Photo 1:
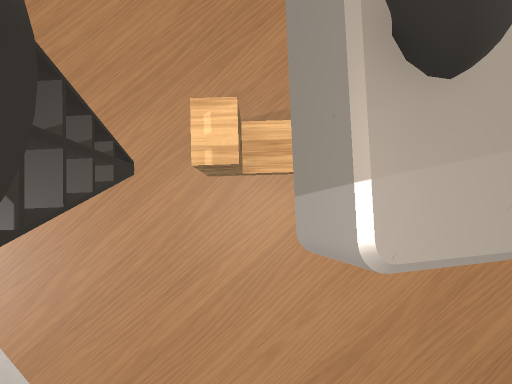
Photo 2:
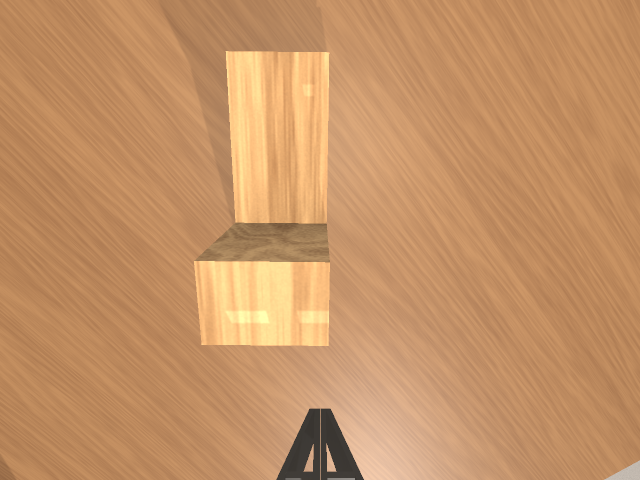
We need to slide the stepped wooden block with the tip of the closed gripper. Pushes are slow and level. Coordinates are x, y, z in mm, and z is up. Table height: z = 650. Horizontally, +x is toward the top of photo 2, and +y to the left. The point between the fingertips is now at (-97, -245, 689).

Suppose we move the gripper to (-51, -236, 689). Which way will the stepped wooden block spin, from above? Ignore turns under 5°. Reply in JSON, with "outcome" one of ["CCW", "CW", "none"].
{"outcome": "none"}

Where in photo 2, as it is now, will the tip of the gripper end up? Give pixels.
(290, 300)

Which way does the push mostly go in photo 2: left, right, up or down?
up

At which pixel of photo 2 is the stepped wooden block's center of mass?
(278, 222)
